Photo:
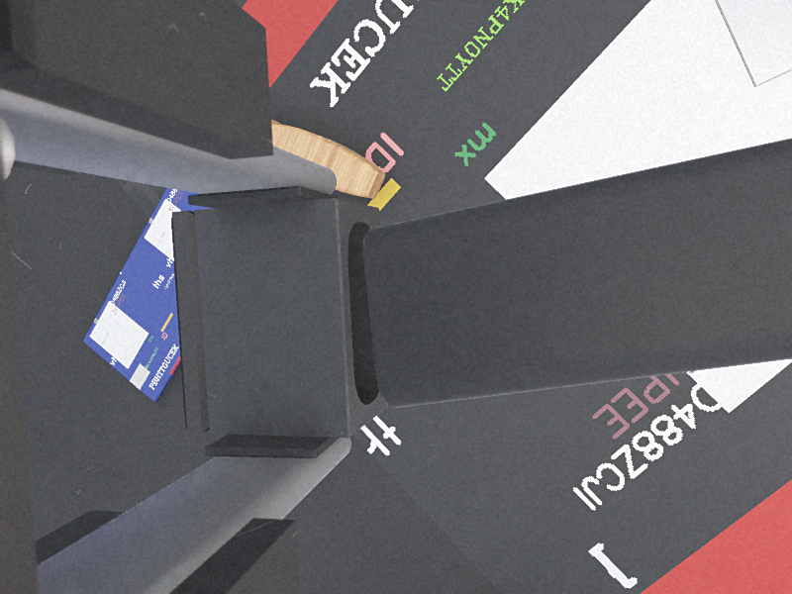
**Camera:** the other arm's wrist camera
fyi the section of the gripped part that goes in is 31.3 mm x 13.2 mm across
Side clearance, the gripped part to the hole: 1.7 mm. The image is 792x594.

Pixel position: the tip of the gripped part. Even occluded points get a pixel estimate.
[381, 317]
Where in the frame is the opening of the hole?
[366, 313]
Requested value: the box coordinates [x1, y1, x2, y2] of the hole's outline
[347, 222, 382, 404]
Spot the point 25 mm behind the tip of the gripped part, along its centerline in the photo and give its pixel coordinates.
[524, 293]
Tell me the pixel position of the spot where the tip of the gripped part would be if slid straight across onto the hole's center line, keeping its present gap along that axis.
[396, 312]
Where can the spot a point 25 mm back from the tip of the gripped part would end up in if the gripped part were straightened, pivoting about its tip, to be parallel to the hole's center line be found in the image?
[526, 314]
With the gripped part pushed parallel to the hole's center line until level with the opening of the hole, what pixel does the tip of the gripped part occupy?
[349, 318]
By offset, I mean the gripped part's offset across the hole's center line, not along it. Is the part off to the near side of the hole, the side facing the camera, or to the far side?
near
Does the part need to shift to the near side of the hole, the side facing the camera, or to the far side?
far
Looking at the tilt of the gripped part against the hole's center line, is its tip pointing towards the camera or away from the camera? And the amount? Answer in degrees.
1° away
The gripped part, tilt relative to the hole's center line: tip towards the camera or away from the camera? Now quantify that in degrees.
1° away
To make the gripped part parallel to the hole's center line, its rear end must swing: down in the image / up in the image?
Down
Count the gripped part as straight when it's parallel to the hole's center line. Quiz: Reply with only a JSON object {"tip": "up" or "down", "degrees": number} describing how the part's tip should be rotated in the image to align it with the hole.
{"tip": "up", "degrees": 8}
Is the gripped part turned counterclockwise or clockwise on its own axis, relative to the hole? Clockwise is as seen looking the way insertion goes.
Clockwise
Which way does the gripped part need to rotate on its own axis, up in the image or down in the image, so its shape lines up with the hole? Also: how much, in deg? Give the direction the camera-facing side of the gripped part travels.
13° down
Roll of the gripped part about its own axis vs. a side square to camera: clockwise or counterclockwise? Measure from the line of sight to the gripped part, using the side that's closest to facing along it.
Clockwise
